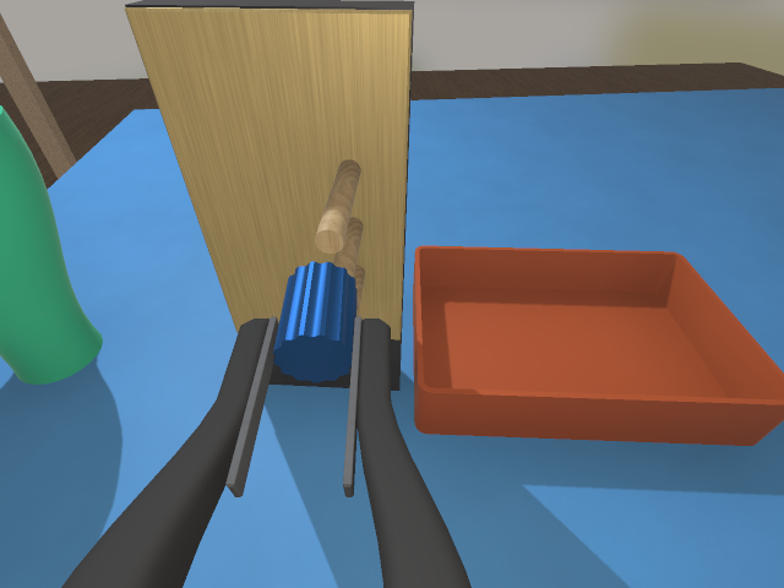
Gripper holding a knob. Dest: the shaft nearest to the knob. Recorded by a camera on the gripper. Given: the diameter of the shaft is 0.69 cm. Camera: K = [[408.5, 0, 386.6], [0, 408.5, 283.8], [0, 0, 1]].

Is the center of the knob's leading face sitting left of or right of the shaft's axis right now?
Right
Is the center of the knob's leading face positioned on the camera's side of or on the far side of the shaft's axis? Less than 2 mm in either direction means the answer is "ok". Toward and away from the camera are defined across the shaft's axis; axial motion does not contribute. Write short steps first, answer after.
Leading end at (322, 287), shaft at (329, 242)
Gap along the axis ≈ 11.0 mm
Pushed straight on, it lands at (330, 257)
Its miss has a component of 14.7 px away from the camera
Scale that way ≈ 3.28 px/mm
Offset = 14.7 / 3.28 = 4.5 mm
Answer: Far side
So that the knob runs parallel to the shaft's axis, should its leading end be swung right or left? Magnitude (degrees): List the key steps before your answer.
Leading end at (322, 287)
10 mm back along its center line: (318, 320)
If it were straight, that would be at (314, 318)
The difference has a component of 5.1 px right
At about 4.86 px/mm, that's 5.1 / 4.86 = 1.0 mm
Its back end leans asin(1.0 / 10) = 6° that way, so its leading end points left
Answer: Right, 6 degrees
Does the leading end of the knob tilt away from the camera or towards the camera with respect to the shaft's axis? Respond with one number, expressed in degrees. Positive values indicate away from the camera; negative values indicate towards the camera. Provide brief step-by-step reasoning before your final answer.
If it were straight, the knob would be seen about 43° from end-on
It's seen about 45° from end-on
Its back end leans 45 - 43 = 2° away from the camera, so its leading end points towards the camera
Answer: -2
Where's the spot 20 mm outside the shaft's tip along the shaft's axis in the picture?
(312, 298)
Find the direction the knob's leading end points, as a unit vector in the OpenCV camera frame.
[-0.03, -0.70, 0.72]
